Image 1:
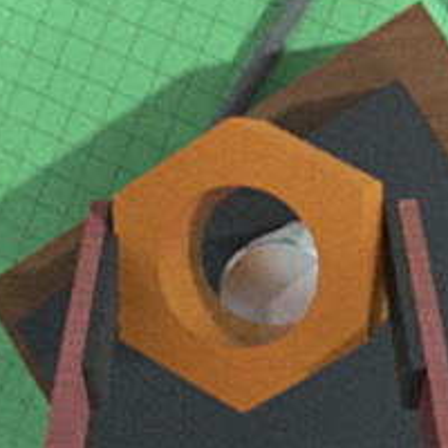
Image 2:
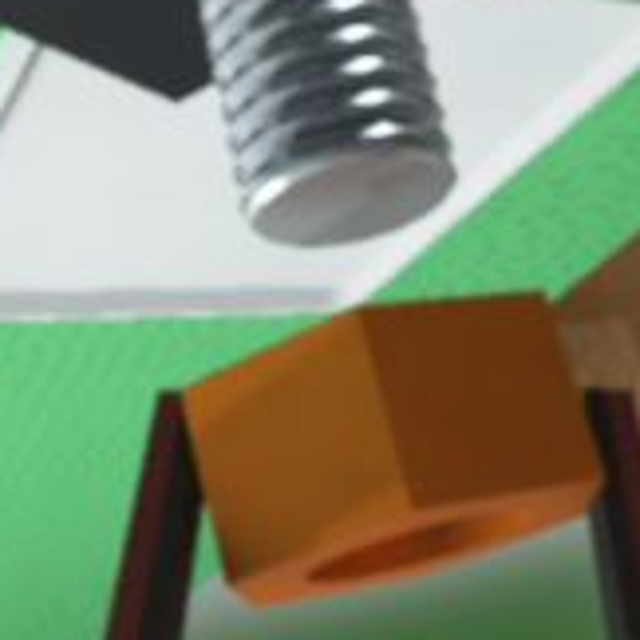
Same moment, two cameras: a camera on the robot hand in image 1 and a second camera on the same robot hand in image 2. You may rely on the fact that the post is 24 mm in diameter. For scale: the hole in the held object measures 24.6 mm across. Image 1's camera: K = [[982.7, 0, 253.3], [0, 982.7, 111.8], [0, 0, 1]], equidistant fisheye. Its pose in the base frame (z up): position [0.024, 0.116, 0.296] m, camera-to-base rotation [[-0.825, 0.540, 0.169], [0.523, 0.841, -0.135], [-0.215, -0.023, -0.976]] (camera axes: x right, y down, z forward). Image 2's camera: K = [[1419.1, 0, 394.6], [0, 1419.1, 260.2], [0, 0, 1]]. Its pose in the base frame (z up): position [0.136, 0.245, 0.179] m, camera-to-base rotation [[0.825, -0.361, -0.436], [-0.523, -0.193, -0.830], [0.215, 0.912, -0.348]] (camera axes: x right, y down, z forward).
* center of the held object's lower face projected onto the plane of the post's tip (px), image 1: (286, 243)
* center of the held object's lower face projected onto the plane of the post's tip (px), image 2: (342, 245)
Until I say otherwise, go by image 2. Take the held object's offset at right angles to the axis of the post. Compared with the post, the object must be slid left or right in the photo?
Right
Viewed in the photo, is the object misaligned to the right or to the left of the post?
Left
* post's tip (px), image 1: (277, 301)
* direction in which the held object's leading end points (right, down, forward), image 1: [0.26, 0.03, 0.96]
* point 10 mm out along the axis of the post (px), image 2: (373, 292)
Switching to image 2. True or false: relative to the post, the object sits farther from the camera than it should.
True
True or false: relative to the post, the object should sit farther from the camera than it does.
False
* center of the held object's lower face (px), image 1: (270, 252)
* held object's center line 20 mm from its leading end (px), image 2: (418, 543)
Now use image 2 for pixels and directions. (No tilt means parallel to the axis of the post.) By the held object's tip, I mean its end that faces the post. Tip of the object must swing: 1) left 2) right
2
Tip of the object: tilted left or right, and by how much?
Left by 2.8°
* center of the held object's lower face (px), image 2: (369, 366)
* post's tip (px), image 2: (353, 205)
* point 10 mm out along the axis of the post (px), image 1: (266, 310)
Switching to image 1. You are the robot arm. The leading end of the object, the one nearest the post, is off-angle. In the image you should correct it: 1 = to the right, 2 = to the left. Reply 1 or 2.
2
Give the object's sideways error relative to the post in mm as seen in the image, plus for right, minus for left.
+1.5 mm
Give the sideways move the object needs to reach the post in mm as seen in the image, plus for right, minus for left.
-1.5 mm
